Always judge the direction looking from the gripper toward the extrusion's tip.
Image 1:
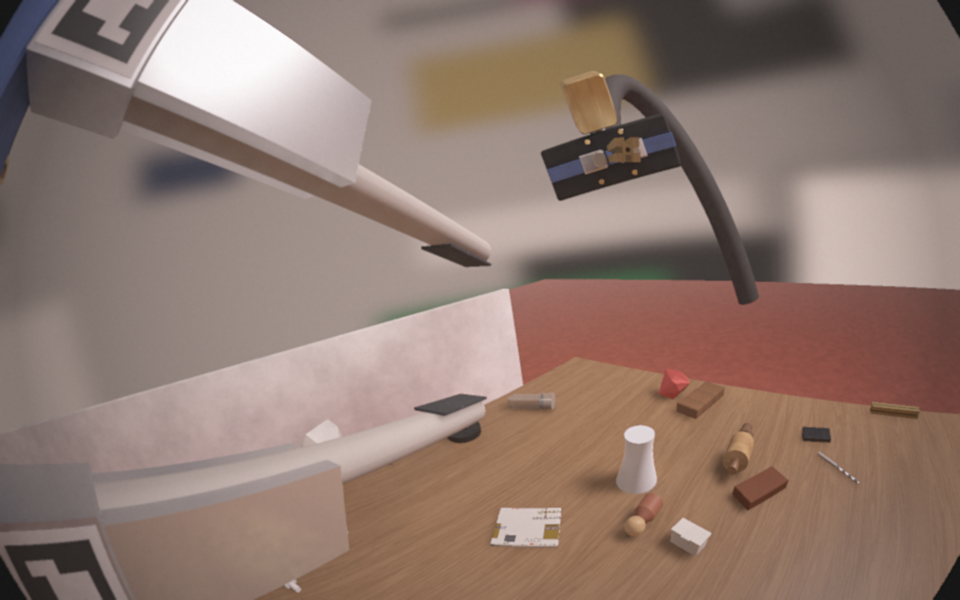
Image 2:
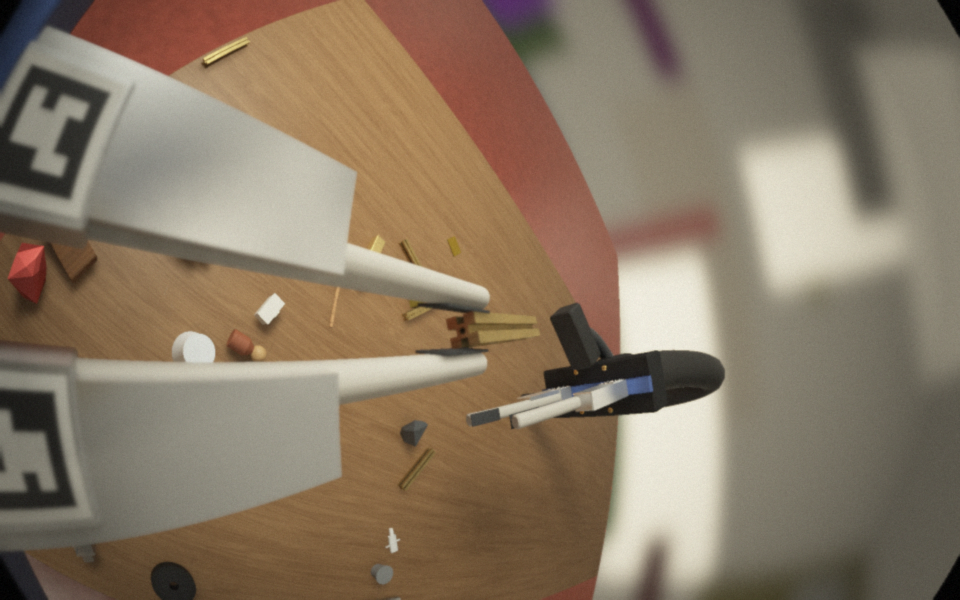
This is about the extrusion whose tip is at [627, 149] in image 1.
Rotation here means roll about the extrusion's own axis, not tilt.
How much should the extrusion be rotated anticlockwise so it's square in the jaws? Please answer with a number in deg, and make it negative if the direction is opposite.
-16
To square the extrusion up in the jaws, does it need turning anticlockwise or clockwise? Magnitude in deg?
Clockwise, 16 deg
